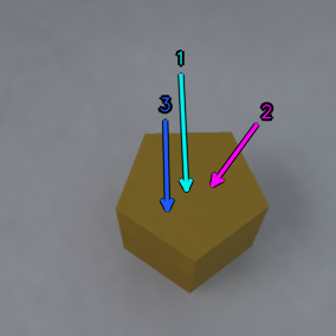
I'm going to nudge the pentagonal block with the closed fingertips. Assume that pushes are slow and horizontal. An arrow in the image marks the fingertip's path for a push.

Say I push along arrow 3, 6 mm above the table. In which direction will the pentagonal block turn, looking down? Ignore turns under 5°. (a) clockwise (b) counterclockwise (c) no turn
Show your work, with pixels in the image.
The push goes from [165, 121] to [167, 209].
In the image, it goes mostly down.
The center of mass is at [188, 208]. Projected to the push's height, it's at [187, 221].
The push's line passes left of the center of mass.
Pushing down, left of the center of mass, turns it counterclockwise.
Answer: b
